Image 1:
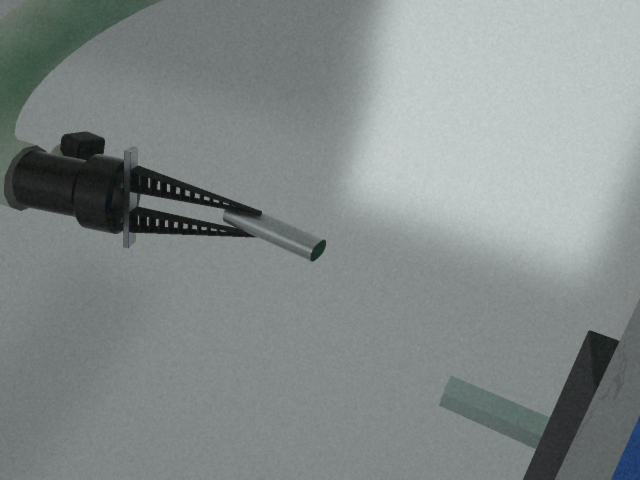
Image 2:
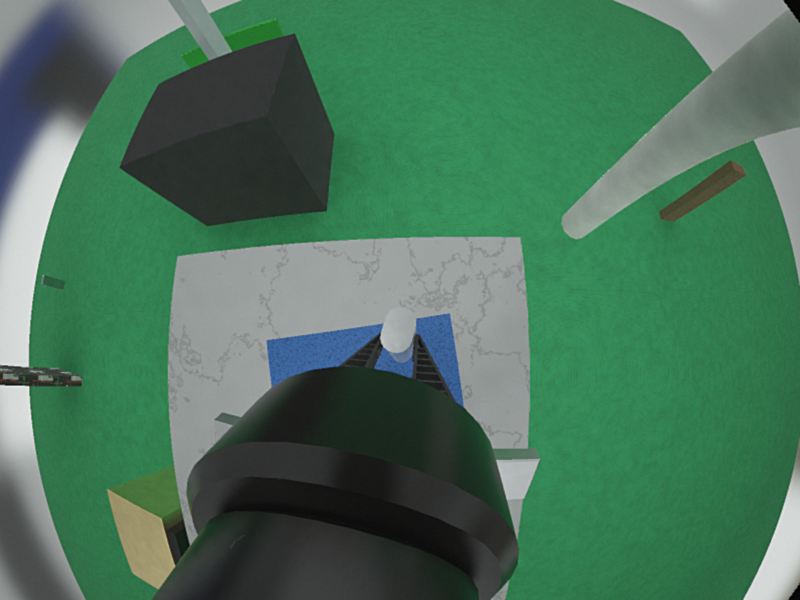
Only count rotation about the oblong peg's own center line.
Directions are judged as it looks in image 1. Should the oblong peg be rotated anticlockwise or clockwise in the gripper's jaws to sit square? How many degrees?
Clockwise, 10.1°

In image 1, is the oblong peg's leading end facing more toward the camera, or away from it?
Toward
